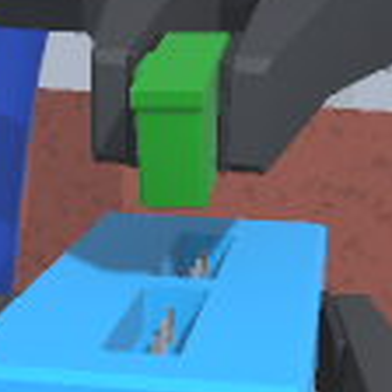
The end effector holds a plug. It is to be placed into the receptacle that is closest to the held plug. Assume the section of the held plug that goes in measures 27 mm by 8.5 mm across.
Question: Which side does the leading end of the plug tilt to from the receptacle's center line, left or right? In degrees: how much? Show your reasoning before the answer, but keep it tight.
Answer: Leading end at (187, 171)
10 mm back along its center line: (184, 100)
If it were straight, that would be at (189, 97)
The difference has a component of 4.7 px left
At about 7.47 px/mm, that's 4.7 / 7.47 = 0.6 mm
Its tail end leans asin(0.6 / 10) = 3° that way, so its leading end points right
So: 3° right
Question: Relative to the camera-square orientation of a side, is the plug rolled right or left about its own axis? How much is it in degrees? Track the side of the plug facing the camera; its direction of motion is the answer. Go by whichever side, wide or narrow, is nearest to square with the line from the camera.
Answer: 9° left
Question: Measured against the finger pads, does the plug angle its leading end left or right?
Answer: right
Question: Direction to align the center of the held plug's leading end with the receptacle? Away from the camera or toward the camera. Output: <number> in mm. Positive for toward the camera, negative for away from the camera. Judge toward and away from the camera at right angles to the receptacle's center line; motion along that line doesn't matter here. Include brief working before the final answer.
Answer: Leading end at (187, 171), receptacle at (196, 254)
Gap along the axis ≈ 14.3 mm
Pushed straight in, it lands at (185, 272)
Its miss has a component of 18.4 px toward the camera
Scale that way ≈ 1.72 px/mm
Offset = 18.4 / 1.72 = 10.7 mm
So: -10.7
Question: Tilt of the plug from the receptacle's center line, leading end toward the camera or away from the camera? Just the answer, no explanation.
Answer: away
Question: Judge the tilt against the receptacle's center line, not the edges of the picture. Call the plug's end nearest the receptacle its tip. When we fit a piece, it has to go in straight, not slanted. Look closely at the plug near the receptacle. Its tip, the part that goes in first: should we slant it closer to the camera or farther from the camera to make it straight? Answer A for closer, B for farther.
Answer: A
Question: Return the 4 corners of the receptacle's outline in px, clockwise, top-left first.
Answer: (180, 232), (235, 235), (215, 279), (150, 275)
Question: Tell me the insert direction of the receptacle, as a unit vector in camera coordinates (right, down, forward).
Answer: [-0.02, 0.96, 0.27]
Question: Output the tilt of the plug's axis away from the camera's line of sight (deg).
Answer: 70
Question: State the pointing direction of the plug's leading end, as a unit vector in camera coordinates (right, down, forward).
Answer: [0.04, 0.90, 0.44]
